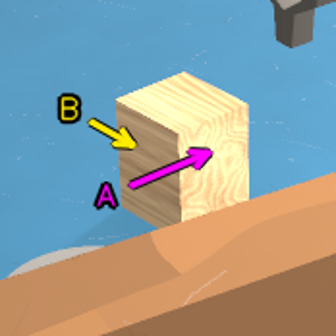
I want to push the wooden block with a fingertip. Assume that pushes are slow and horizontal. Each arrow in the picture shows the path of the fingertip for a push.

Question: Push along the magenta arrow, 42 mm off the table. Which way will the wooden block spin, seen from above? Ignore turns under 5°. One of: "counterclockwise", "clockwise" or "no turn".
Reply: counterclockwise
